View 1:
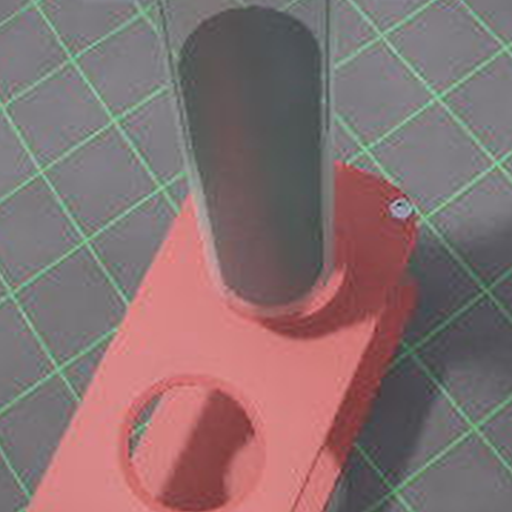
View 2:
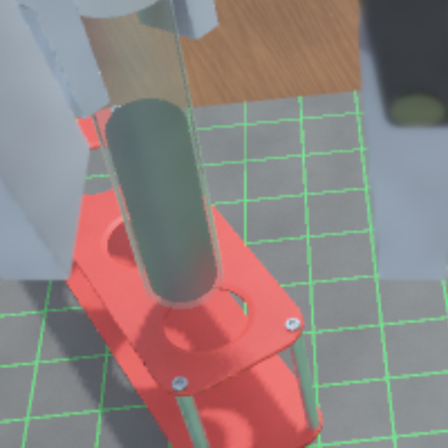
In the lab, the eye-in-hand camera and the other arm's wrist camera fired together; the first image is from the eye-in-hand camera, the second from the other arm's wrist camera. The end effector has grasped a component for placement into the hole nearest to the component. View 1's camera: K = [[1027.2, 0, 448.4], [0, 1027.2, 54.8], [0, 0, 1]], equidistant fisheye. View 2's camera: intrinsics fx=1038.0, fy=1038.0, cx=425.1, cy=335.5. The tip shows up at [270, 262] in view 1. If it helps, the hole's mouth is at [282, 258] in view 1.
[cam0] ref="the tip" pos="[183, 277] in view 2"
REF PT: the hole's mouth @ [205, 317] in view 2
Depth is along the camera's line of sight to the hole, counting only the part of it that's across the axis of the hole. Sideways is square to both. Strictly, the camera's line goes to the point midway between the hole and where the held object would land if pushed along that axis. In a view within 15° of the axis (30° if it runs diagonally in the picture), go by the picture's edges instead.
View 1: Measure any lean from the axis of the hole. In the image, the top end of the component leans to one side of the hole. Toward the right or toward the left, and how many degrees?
Toward the right, 7°
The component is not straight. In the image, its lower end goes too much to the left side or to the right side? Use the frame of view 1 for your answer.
left
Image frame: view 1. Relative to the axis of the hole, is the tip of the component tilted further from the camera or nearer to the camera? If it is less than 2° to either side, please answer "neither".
nearer
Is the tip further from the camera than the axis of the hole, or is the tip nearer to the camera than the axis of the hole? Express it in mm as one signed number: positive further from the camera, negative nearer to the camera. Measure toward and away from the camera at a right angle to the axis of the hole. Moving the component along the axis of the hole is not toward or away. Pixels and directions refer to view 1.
-4.8
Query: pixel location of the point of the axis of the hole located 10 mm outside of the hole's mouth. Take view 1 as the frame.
[277, 244]
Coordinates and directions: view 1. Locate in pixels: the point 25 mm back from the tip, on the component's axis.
[263, 201]
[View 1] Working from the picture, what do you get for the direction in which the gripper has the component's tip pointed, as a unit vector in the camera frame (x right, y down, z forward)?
[-0.10, 0.60, 0.79]
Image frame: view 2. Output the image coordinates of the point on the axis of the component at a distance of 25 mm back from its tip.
[171, 228]
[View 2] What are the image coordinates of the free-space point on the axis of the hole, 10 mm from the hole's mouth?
[199, 296]
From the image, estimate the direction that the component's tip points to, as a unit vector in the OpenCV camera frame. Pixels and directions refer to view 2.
[-0.05, 0.53, 0.85]
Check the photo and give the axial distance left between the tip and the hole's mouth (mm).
15.1
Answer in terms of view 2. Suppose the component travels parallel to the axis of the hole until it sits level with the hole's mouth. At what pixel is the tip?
[193, 309]
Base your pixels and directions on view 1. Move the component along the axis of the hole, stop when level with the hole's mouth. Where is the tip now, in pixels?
[279, 282]
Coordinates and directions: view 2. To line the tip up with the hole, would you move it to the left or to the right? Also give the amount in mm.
2.9 mm right
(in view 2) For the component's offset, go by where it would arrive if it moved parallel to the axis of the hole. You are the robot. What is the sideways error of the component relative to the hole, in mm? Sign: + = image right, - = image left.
-2.9 mm
